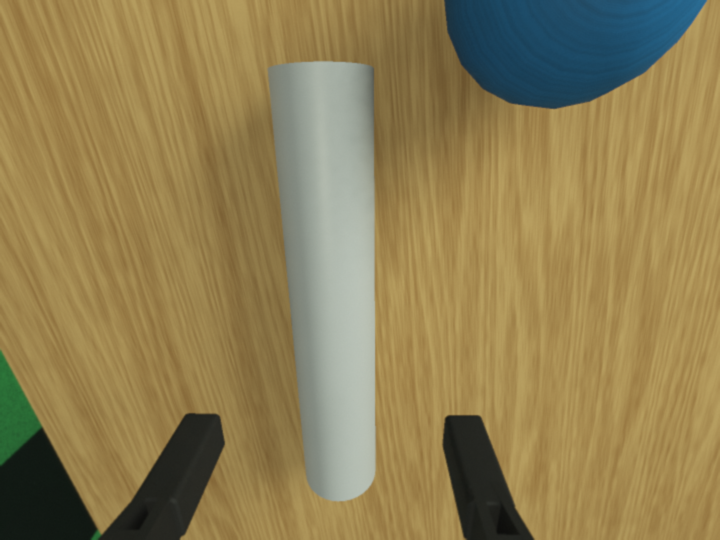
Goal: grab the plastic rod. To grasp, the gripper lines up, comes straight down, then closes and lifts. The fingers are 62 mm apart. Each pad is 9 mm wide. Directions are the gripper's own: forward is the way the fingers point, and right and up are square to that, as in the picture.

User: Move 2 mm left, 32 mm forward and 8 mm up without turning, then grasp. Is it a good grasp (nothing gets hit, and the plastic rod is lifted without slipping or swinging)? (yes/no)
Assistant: no

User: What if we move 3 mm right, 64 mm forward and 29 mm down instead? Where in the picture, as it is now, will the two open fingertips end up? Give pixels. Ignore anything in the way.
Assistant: (287, 374) and (419, 374)

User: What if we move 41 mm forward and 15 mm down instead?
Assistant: (265, 380) and (421, 380)

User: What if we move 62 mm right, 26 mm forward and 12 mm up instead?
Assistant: (431, 343) and (620, 343)

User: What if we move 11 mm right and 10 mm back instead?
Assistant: (250, 459) and (493, 461)

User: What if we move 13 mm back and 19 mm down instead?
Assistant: (216, 522) and (447, 525)

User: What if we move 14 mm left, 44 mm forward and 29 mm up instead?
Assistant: (218, 276) and (388, 276)
